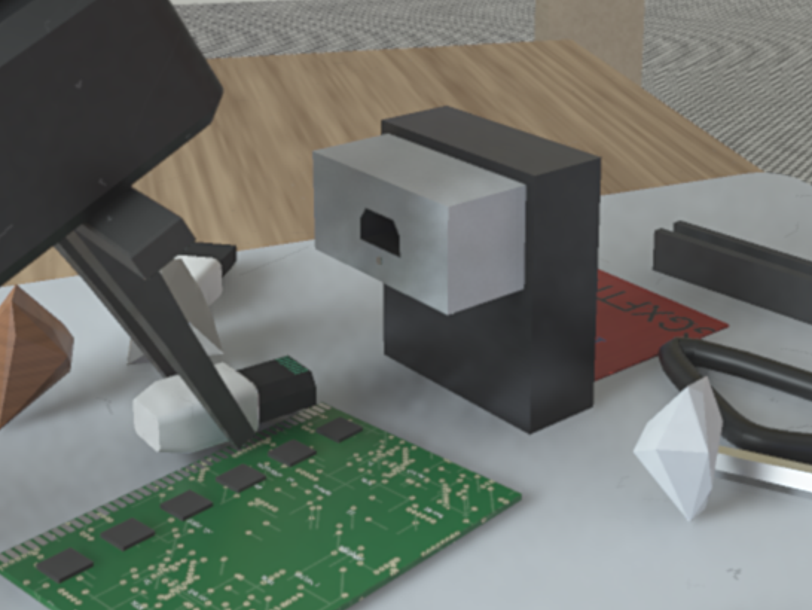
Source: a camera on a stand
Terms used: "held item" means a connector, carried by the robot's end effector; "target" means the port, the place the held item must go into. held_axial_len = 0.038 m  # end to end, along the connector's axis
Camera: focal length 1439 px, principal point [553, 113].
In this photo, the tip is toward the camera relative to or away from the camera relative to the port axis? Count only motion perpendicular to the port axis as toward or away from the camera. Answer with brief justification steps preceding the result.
Tip at [300, 377], port at [379, 231]
Gap along the axis ≈ 12.0 mm
Pushed straight in, it lands at [343, 363]
Its miss has a component of 73.1 px away from the camera
Scale that way ≈ 2.35 px/mm
Offset = 73.1 / 2.35 = 31.1 mm
Final answer: Away
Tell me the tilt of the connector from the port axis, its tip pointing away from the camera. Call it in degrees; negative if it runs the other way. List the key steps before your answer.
Tip at [300, 377]
30 mm back along its center line: [180, 414]
If it were straight, that would be at [184, 418]
The difference has a component of 3.0 px away from the camera
At about 1.99 px/mm, that's 3.0 / 1.99 = 1.5 mm
Its tail end leans asin(1.5 / 30) = 3° that way, so its tip points toward the camera
Final answer: -3
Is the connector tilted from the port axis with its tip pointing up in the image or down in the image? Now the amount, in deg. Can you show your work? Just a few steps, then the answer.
Tip at [300, 377]
30 mm back along its center line: [180, 414]
If it were straight, that would be at [184, 418]
The difference has a component of 4.9 px up in the image
At about 4.6 px/mm, that's 4.9 / 4.6 = 1.1 mm
Its tail end leans asin(1.1 / 30) = 2° that way, so its tip points down in the image
Final answer: Down, 2°
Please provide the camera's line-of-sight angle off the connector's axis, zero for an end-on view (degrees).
64°
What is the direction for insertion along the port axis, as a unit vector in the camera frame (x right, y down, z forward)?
[0.73, -0.17, 0.66]
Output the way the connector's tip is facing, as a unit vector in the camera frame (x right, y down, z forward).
[0.77, -0.15, 0.62]
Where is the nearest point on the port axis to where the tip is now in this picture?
[335, 243]
